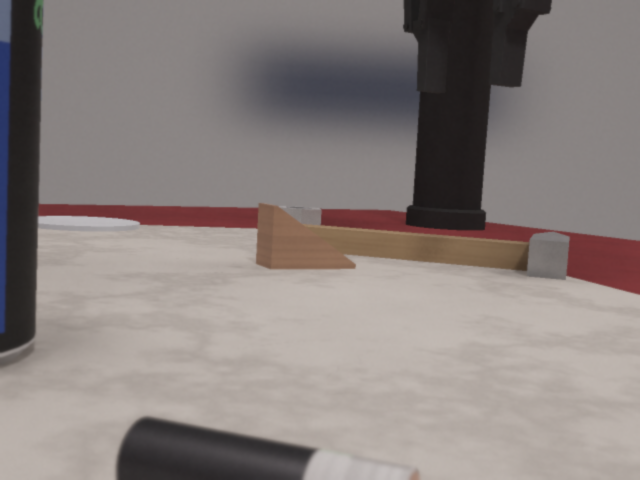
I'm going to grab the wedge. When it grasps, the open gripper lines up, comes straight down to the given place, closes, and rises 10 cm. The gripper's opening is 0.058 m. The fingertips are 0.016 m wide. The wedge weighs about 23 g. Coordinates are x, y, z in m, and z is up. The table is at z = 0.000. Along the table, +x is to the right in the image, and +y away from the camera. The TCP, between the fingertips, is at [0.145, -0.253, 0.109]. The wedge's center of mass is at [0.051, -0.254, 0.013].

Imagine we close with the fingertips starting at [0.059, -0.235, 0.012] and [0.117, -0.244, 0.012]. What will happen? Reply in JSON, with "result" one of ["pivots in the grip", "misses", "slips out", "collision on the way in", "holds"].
{"result": "collision on the way in"}
